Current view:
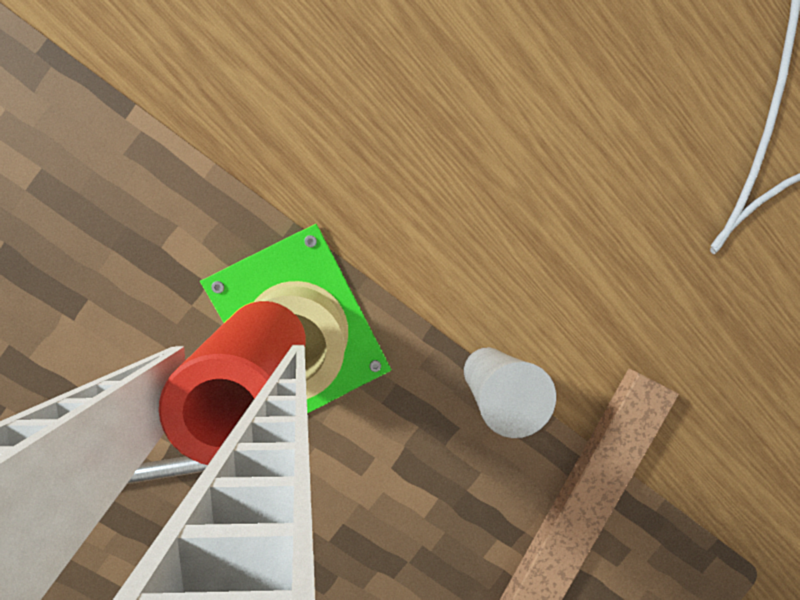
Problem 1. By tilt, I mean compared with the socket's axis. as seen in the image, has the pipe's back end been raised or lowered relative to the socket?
it's been lowered.
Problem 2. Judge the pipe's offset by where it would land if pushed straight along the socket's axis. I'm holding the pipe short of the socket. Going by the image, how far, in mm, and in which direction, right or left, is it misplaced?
6 mm, left
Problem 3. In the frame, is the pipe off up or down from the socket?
up
